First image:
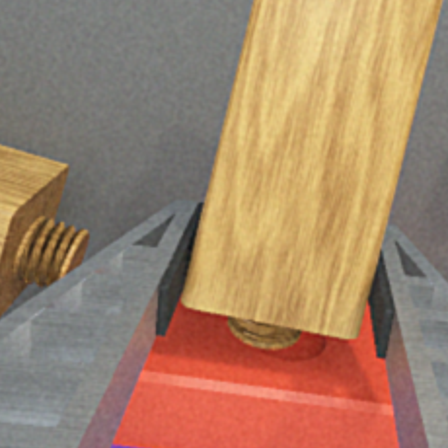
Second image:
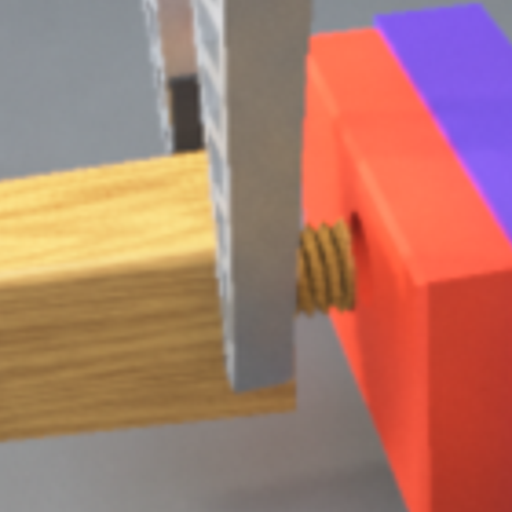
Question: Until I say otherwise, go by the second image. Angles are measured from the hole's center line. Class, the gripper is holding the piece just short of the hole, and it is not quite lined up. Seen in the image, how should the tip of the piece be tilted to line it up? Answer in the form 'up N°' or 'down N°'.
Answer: up 2°
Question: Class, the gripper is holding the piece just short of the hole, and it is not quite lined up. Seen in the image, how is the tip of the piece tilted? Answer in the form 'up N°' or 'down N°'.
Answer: down 2°
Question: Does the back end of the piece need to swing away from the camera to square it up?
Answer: No
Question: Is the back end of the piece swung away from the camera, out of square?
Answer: Yes
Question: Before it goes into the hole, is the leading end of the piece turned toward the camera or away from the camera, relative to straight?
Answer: toward
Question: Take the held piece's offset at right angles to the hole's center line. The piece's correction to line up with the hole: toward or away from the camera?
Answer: Away
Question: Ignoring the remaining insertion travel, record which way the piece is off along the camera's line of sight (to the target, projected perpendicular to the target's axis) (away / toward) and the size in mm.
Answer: Toward, 6 mm
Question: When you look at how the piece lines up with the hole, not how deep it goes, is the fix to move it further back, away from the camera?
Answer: Yes
